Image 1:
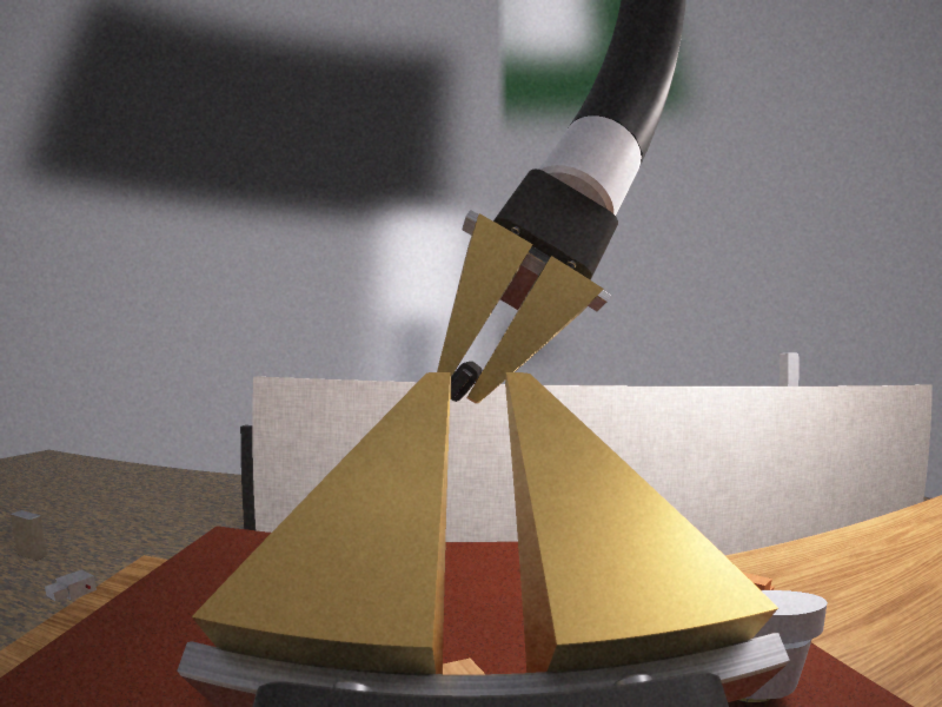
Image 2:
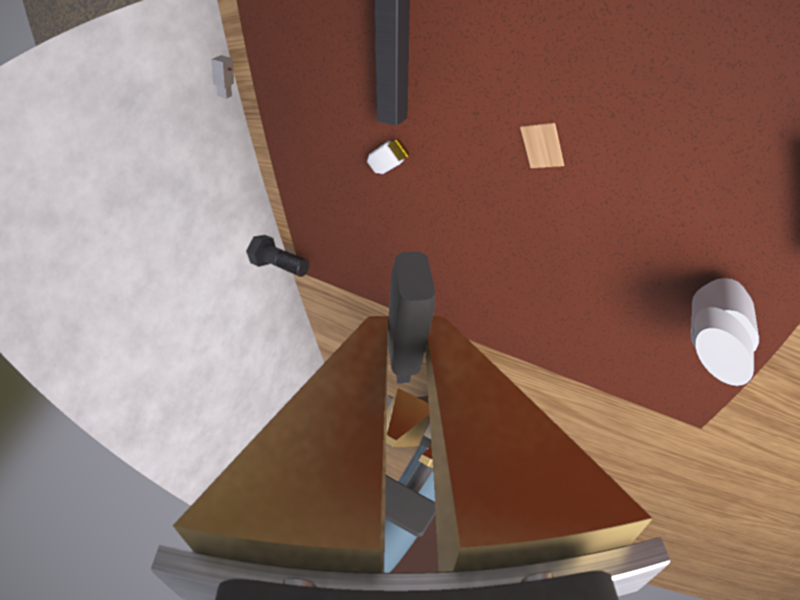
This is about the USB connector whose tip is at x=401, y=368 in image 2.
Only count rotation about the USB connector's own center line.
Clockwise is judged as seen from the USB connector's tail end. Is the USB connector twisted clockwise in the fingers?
No
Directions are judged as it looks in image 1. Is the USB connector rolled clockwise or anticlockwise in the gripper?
Clockwise
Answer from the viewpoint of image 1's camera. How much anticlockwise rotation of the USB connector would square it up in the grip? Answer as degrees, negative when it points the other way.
7
